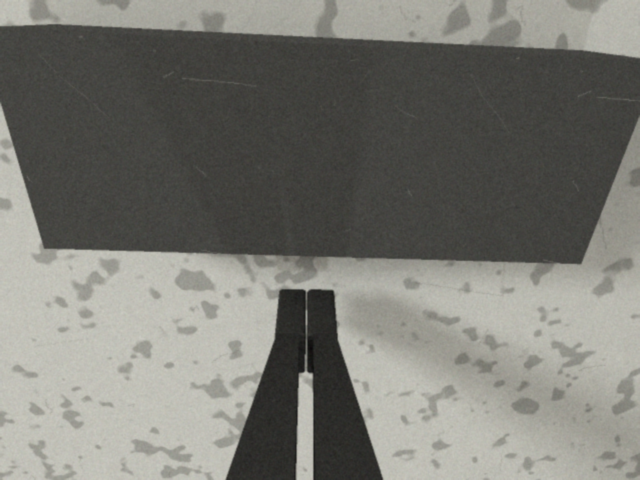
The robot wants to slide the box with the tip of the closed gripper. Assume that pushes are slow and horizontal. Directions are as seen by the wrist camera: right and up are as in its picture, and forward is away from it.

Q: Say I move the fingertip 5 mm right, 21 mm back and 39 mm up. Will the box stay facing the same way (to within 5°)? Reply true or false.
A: true

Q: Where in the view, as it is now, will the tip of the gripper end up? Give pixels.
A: (325, 164)
